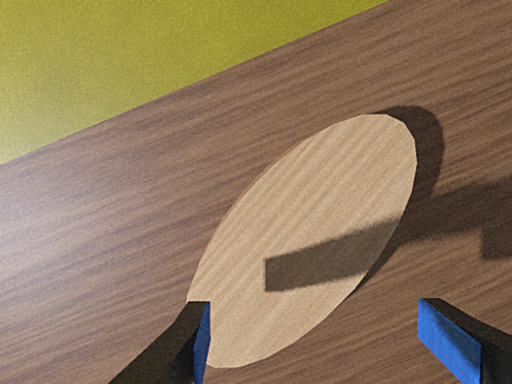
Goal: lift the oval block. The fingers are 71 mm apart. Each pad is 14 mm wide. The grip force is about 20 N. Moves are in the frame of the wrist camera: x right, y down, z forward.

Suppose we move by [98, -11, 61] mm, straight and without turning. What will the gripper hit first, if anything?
The oval block

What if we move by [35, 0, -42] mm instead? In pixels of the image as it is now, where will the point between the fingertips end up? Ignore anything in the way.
[474, 363]

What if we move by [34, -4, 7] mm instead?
[408, 302]

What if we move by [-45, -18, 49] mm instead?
[200, 250]

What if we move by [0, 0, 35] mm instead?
[304, 296]

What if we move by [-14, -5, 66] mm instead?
[268, 272]

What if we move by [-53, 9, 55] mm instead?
[184, 307]

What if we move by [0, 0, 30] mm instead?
[305, 299]
